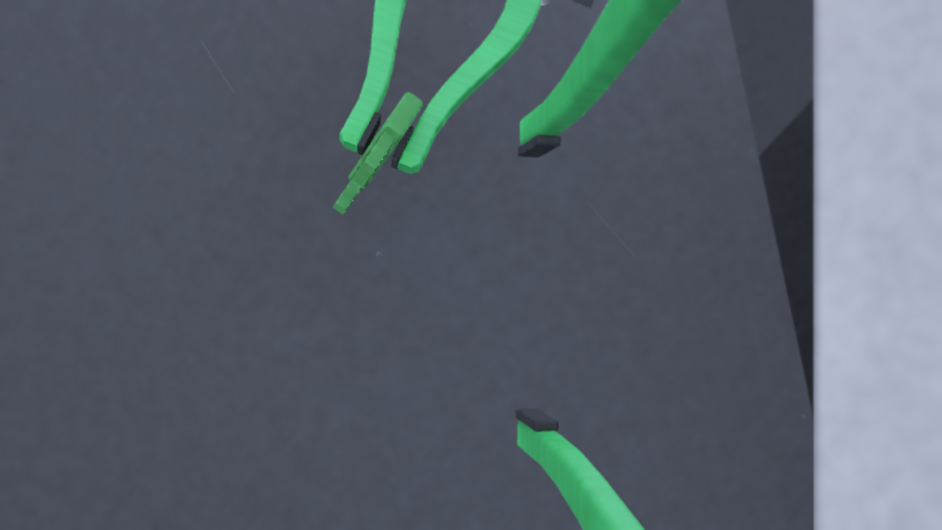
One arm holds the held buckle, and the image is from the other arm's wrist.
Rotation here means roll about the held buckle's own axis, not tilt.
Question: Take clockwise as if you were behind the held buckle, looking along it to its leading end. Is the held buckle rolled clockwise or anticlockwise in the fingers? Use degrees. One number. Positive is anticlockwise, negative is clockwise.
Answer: +18.3
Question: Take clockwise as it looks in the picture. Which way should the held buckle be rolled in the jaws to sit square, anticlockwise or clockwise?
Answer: Anticlockwise
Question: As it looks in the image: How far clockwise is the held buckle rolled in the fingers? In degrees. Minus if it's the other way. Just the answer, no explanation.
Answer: +18.3
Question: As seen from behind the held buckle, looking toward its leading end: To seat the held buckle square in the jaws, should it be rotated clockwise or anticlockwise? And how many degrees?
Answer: Clockwise, 18.3 degrees
